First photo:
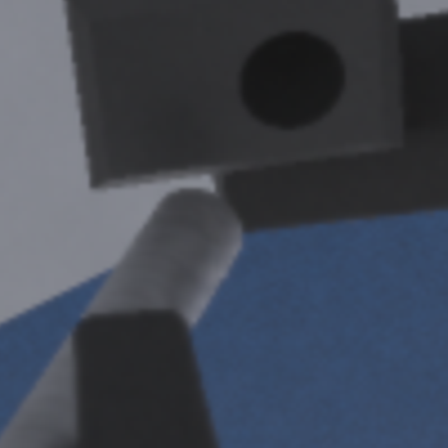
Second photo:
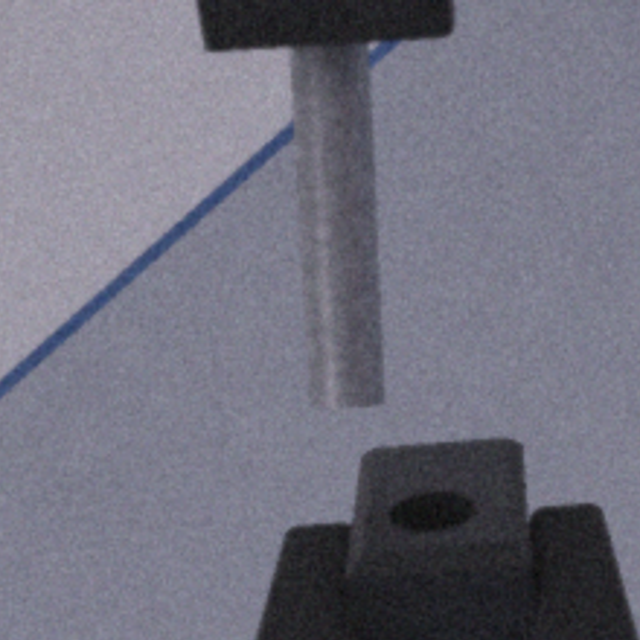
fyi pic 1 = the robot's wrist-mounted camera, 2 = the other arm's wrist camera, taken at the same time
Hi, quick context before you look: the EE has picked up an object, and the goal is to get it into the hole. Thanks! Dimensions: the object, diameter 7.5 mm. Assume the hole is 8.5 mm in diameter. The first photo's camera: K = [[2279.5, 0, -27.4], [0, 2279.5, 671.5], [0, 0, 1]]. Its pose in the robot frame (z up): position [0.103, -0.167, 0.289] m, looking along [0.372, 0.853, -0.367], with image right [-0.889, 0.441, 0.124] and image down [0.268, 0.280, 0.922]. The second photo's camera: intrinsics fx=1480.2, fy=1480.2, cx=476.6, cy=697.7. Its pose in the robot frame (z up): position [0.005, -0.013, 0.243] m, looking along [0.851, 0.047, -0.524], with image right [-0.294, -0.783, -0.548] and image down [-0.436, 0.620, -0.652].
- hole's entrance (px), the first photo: (292, 80)
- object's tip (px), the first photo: (196, 230)
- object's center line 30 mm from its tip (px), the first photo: (67, 432)
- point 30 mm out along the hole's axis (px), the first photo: (336, 275)
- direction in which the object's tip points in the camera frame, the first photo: [0.37, -0.61, 0.70]
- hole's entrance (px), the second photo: (432, 511)
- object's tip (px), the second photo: (347, 406)
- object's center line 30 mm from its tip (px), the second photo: (331, 82)
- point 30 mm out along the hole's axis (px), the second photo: (396, 198)
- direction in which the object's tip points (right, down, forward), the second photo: [0.03, 0.97, 0.23]
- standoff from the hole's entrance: 8 mm
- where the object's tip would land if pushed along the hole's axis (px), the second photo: (357, 476)
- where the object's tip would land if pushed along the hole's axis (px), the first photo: (190, 183)
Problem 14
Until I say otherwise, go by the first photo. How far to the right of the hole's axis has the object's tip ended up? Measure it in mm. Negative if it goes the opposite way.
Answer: -9
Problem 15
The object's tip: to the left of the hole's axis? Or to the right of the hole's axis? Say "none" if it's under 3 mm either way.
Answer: left
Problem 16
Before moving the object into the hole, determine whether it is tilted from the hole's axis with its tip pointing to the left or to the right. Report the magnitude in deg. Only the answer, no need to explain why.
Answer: right, 21°
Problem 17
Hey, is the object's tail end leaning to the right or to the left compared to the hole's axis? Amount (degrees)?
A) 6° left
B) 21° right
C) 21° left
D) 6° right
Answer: C
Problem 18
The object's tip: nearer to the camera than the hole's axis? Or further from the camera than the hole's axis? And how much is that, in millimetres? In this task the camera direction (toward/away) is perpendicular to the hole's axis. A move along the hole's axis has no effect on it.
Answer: further, 7 mm
